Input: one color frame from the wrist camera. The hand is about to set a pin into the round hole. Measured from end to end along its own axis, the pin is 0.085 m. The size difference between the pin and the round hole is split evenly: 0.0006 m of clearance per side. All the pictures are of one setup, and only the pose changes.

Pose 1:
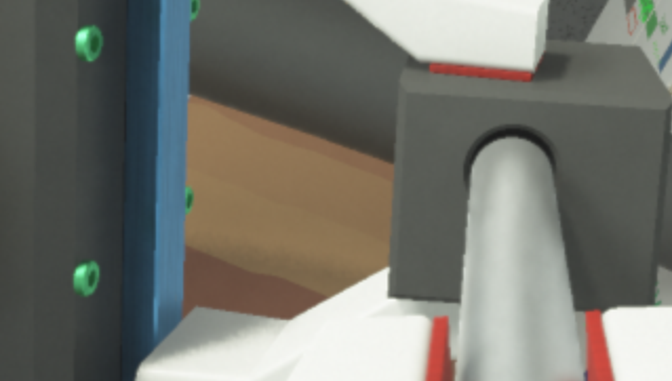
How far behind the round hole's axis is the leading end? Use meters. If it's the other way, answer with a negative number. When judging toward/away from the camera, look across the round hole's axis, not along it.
0.000
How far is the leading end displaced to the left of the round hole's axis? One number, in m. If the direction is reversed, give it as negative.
0.000

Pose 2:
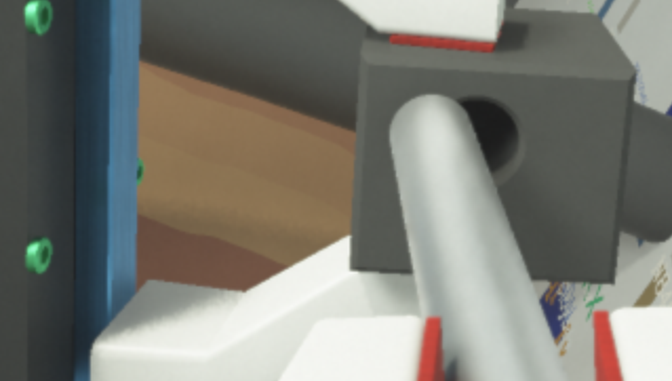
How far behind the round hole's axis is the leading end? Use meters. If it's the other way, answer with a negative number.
-0.003
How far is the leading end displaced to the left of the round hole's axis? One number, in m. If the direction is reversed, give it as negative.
0.006

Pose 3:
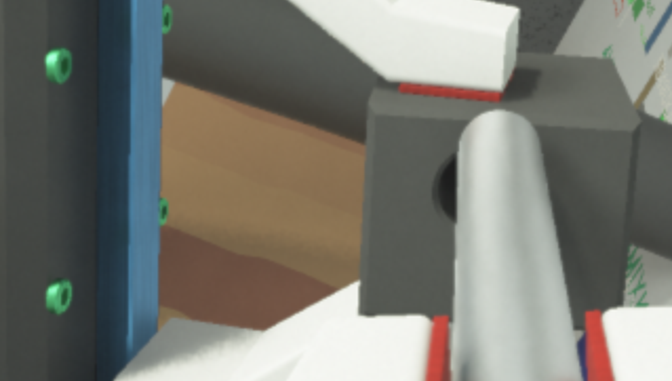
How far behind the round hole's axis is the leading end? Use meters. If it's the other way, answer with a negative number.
-0.007
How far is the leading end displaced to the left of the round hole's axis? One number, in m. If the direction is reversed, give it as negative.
-0.002

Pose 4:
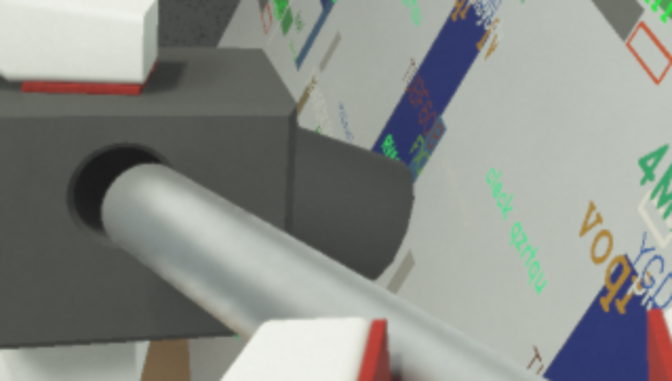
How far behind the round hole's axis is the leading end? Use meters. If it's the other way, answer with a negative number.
0.001
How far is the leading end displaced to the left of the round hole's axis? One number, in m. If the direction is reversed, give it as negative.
-0.002

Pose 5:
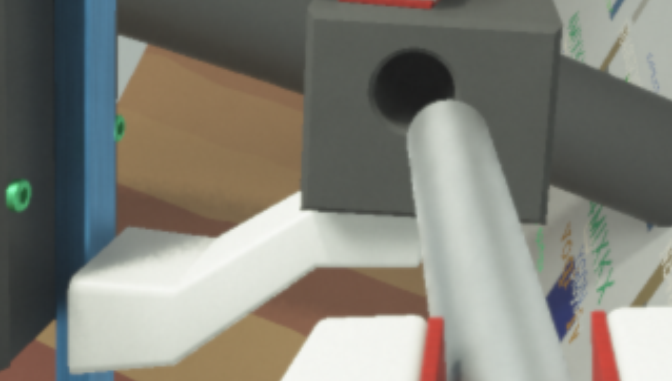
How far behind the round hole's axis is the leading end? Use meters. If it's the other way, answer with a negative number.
0.001
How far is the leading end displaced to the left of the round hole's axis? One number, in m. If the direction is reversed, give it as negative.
-0.005
